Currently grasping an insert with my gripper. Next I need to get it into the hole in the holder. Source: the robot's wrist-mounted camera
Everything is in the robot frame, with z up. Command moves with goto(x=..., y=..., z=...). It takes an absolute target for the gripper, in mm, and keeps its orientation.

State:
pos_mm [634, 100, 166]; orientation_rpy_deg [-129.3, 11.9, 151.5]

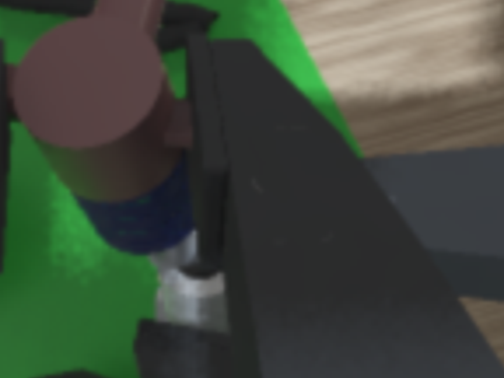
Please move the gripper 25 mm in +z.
goto(x=634, y=100, z=191)
